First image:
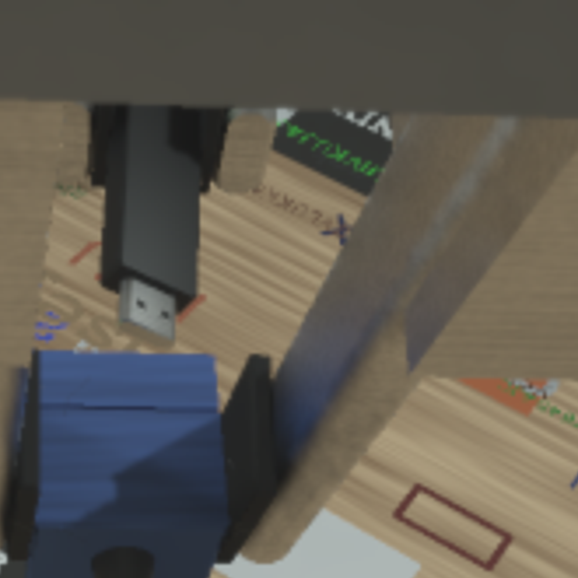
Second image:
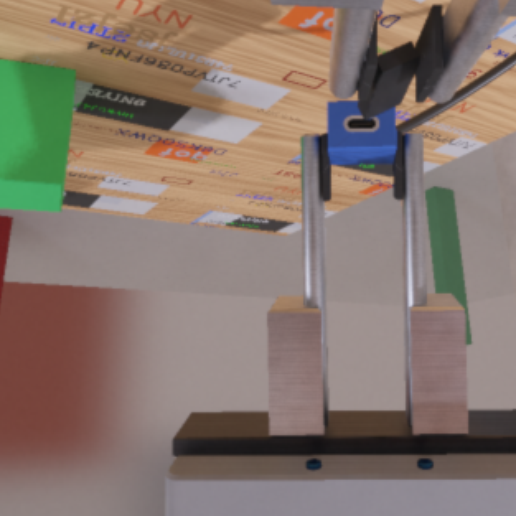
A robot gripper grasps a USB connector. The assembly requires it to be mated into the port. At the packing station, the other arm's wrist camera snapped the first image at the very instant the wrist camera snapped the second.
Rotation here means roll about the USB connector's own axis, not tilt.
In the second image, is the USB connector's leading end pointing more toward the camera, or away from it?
away

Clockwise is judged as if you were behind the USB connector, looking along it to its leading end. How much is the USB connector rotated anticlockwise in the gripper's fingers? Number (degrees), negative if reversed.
27.8

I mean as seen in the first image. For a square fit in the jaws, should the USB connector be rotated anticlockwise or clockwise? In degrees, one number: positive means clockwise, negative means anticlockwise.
-27.8

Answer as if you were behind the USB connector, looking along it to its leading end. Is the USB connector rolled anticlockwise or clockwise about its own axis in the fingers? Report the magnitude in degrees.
27.8 degrees anticlockwise

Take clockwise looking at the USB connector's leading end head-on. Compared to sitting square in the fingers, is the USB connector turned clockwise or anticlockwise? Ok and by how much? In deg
27.8 degrees clockwise
